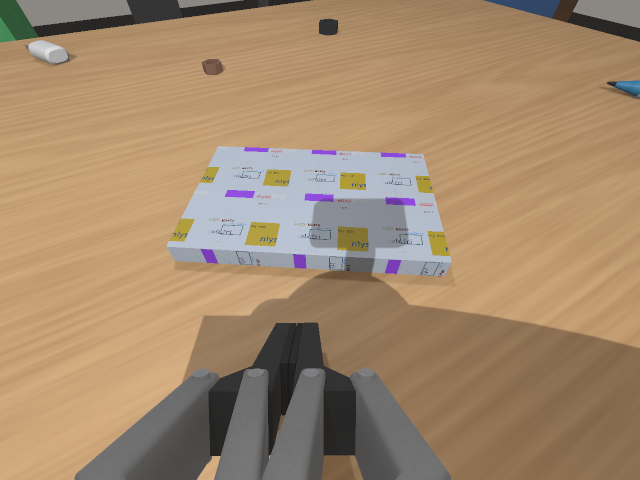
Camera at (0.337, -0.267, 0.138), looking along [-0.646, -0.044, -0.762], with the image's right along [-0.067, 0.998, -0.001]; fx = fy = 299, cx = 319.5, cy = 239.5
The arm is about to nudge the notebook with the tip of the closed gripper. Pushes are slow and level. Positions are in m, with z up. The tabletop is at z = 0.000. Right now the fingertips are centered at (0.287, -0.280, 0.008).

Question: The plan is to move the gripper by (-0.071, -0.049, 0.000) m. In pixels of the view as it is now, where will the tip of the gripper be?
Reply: (230, 220)

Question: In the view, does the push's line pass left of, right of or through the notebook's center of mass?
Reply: Left of it

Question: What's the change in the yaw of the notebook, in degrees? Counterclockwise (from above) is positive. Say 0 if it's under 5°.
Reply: -20

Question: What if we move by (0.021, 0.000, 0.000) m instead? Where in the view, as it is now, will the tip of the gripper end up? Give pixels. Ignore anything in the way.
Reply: (290, 395)

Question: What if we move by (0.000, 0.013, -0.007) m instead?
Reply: (326, 350)

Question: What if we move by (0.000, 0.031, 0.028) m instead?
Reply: (376, 319)

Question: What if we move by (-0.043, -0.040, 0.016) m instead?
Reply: (225, 240)
